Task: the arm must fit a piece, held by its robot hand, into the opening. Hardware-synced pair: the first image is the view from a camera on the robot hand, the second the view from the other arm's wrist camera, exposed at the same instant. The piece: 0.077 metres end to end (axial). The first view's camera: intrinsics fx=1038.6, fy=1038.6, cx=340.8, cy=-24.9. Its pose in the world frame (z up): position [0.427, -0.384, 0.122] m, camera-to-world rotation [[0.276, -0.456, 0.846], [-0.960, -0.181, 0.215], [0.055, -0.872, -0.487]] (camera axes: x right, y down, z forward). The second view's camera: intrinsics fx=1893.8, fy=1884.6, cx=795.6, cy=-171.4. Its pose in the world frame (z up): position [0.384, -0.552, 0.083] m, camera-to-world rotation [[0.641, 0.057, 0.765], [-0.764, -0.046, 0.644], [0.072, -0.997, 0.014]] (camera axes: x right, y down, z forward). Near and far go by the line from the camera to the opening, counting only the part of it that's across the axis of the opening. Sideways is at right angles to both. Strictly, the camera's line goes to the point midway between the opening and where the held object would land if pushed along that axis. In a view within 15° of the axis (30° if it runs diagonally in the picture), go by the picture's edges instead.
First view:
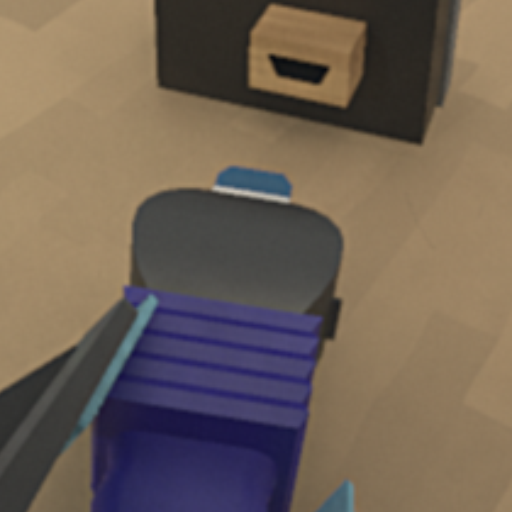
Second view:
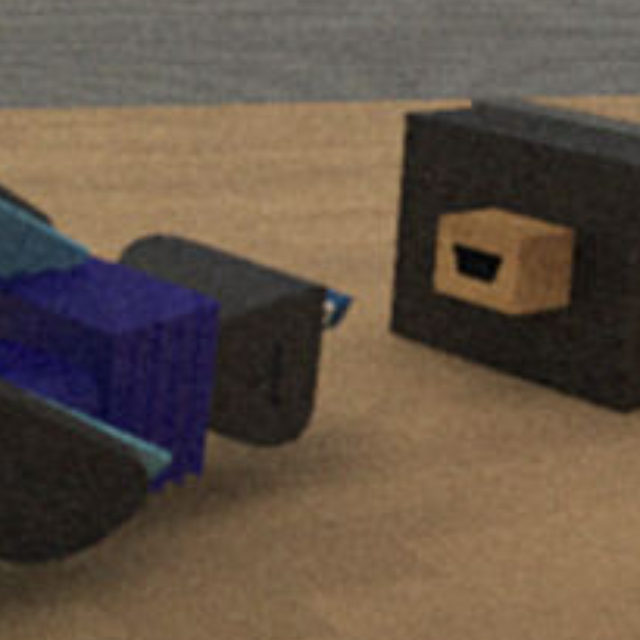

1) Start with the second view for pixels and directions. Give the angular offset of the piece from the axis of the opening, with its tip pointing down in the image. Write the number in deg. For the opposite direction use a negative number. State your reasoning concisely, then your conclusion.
Tip at (329, 300)
30 mm back along its center line: (155, 356)
If it were straight, that would be at (126, 333)
The difference has a component of 26.9 px down in the image
At about 8.4 px/mm, that's 26.9 / 8.4 = 3.2 mm
Its back end leans asin(3.2 / 30) = 6° that way, so its tip points up in the image
=> -6

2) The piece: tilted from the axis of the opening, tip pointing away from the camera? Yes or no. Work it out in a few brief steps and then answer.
Tip at (329, 300)
30 mm back along its center line: (155, 356)
If it were straight, that would be at (126, 333)
The difference has a component of 23.1 px toward the camera
At about 4.49 px/mm, that's 23.1 / 4.49 = 5.1 mm
Its back end leans asin(5.1 / 30) = 10° that way, so its tip points away from the camera
=> yes

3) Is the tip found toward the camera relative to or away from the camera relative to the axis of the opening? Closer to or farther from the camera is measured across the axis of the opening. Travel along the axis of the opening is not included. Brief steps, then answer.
The second view: tip at (329, 300), opening at (476, 264)
The first view: tip at (256, 177), opening at (298, 70)
Let g be the gap along the axis, d the offset away from the second view's camera, and s the offset downward in the second view
s ≈ 1.8 mm
In the second view it looks 19.8 mm out along the axis: 0.76 g + 0.64 d = 19.8
In the first view it looks 2.7 mm across the axis (right is positive): -0.77 d + 0.64 s = 2.7
Solving: g = 27.7 mm, d = -2.0 mm
=> toward

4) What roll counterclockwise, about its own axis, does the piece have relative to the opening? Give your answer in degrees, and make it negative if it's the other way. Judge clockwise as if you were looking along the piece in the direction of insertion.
-5
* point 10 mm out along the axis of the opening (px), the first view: (279, 102)
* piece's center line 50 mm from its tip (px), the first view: (185, 492)
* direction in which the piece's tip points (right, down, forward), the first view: [0.09, -0.53, 0.85]
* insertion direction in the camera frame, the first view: [0.28, -0.46, 0.85]
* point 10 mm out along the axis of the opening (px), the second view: (422, 272)
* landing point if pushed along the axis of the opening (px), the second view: (486, 275)
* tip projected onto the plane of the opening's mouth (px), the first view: (311, 78)
